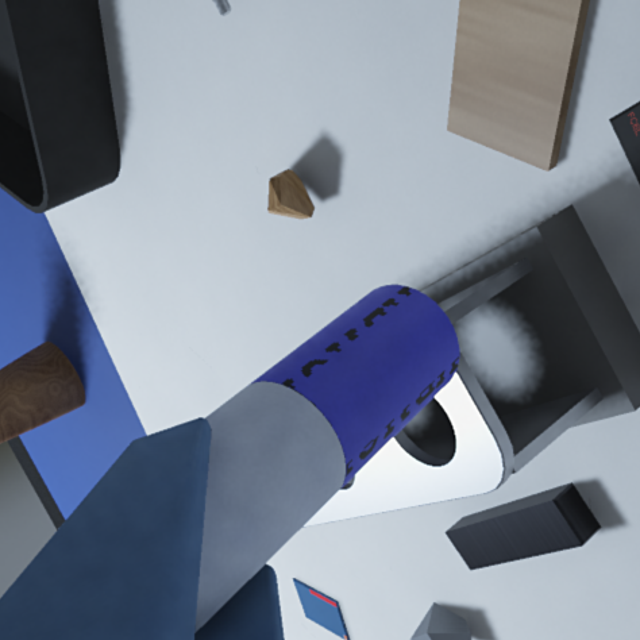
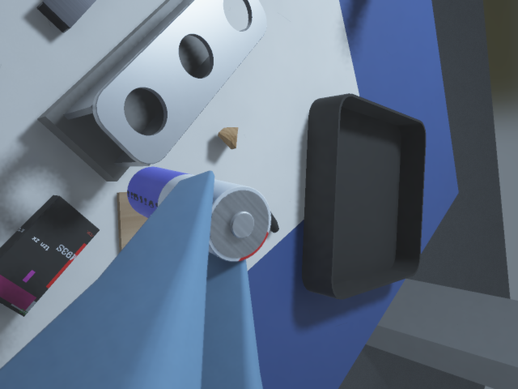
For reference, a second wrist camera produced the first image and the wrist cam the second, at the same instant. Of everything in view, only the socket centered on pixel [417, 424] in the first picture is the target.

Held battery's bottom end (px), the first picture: [406, 340]
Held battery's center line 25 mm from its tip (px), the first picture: [325, 410]
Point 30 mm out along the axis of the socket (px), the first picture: [319, 497]
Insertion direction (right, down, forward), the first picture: [0.71, -0.52, 0.47]
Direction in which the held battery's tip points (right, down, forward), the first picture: [0.57, -0.54, 0.61]
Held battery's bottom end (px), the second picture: [152, 191]
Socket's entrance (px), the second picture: [146, 111]
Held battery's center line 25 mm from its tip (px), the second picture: [175, 200]
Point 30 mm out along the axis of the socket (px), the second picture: [184, 103]
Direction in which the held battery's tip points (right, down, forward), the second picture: [-0.58, -0.14, 0.80]
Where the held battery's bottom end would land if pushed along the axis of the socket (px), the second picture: [134, 190]
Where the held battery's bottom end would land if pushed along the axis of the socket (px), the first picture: [462, 302]

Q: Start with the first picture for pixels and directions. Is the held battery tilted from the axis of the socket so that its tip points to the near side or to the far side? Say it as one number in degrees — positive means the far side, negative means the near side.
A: 10

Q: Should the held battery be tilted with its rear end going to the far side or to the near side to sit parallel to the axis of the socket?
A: Far side

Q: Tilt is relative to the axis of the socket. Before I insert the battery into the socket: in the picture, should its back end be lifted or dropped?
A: Lifted

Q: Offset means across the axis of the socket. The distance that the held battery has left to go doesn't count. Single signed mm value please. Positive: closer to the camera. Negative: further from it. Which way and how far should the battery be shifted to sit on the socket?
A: -33.2

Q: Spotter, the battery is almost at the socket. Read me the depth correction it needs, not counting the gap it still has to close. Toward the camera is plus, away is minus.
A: -33.2 mm
